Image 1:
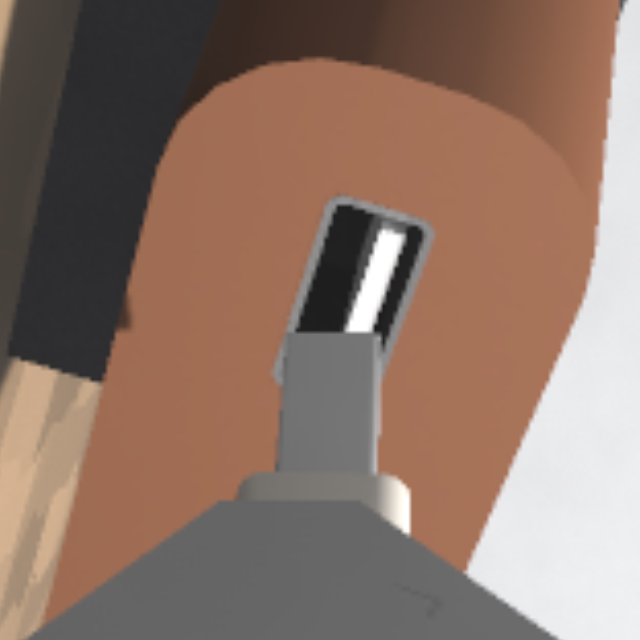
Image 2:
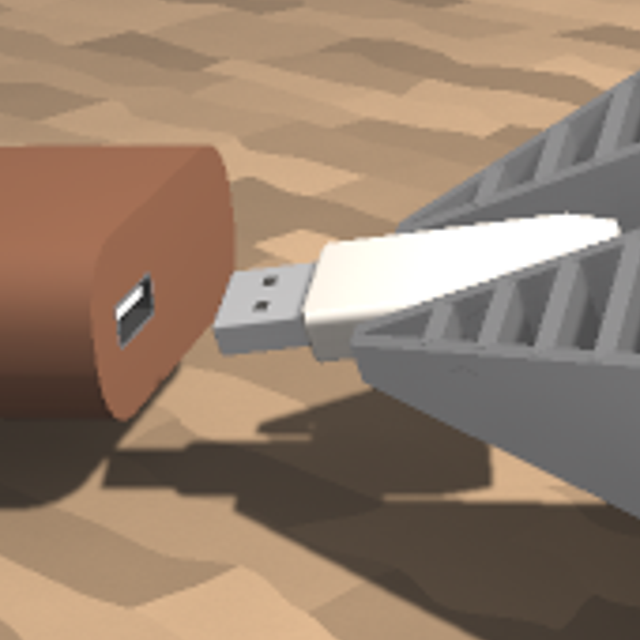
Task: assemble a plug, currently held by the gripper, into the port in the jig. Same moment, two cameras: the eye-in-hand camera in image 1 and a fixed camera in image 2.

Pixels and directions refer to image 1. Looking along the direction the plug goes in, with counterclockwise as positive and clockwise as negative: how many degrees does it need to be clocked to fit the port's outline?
-15°
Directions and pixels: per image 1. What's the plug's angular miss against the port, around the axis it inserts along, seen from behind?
15 degrees counterclockwise
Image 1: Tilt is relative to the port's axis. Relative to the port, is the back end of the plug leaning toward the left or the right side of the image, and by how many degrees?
Toward the right side, 7 degrees
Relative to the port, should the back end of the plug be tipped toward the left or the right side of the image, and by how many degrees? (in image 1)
Toward the left side, 7 degrees
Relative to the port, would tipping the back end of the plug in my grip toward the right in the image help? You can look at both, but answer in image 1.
No
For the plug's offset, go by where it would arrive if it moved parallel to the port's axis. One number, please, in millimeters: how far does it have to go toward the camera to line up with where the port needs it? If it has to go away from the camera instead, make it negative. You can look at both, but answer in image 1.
-2.0 mm
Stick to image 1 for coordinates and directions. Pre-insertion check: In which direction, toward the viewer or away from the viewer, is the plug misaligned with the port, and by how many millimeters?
Toward the viewer, 2.0 mm
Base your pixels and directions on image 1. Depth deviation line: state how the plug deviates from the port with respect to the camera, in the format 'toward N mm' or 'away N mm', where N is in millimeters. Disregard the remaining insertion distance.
toward 2.0 mm
